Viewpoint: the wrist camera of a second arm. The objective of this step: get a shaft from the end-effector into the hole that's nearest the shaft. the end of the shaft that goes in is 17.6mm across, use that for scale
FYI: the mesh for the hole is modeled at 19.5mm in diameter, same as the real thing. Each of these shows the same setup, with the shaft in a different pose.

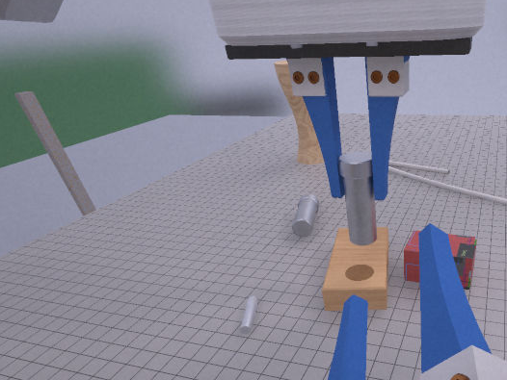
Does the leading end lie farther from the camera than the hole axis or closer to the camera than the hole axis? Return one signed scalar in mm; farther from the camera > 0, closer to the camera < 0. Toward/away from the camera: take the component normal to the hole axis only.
0

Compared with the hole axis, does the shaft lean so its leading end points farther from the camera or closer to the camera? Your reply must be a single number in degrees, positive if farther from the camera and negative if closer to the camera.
0
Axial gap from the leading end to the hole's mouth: 25 mm

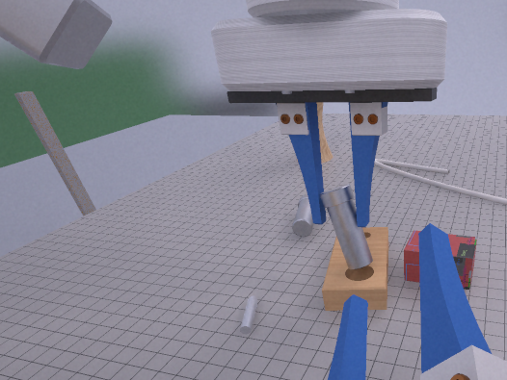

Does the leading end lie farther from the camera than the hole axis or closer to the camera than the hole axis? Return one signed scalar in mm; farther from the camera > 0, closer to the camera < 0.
2

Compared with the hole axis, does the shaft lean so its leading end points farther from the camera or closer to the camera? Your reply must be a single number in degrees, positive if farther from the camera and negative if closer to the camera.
-17
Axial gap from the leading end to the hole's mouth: 4 mm
